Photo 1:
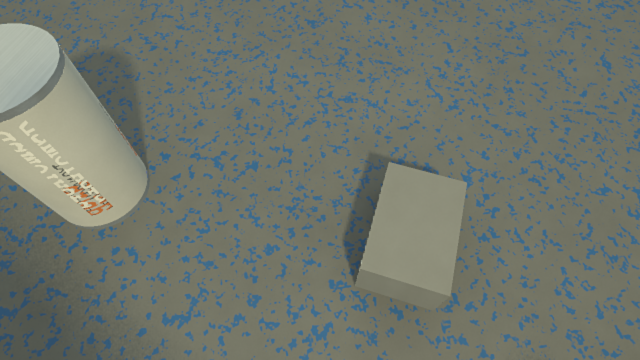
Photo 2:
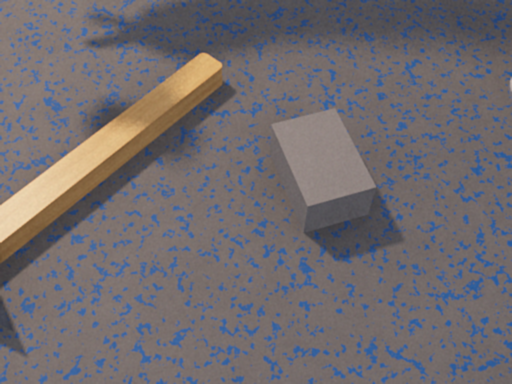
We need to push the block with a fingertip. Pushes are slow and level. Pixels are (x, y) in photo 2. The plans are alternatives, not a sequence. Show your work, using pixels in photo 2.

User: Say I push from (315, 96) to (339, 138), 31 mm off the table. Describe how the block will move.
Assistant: Center of mass: (319, 169)
Looking along the push, its line passes 22 mm left of the center of mass.
Pushing on the left turns it clockwise.
Answer: It slides, and turns clockwise by about 20° (seen from above).

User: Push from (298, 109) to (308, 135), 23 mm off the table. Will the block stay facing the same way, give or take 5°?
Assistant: Center of mass: (319, 169)
The line of the push goes through the center of mass.
That leaves almost no lever to turn it.
Answer: Yes.

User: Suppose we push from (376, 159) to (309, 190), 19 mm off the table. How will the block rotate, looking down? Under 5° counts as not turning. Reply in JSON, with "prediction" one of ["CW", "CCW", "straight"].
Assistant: Center of mass: (319, 169)
Looking along the push, its line passes 13 mm left of the center of mass.
Pushing on the left turns it clockwise.
Answer: {"prediction": "CW"}

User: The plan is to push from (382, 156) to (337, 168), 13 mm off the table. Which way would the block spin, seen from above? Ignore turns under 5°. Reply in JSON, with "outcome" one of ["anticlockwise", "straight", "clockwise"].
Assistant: Center of mass: (319, 169)
The line of the push goes through the center of mass.
That leaves almost no lever to turn it.
Answer: {"outcome": "straight"}

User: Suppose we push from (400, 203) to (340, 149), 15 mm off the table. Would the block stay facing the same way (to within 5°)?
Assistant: Center of mass: (319, 169)
Looking along the push, its line passes 28 mm right of the center of mass.
Pushing on the right turns it counterclockwise.
Answer: No
